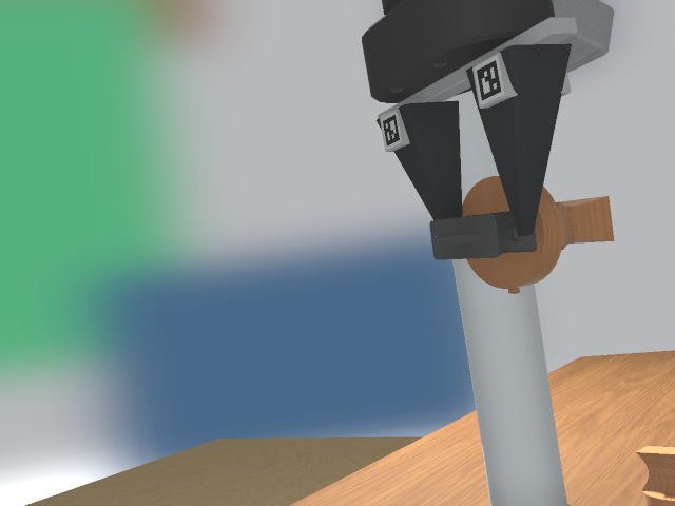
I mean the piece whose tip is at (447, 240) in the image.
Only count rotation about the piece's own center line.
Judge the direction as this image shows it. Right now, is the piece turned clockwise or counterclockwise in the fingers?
clockwise
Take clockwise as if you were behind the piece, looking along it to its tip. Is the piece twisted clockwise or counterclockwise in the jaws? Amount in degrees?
5° counterclockwise
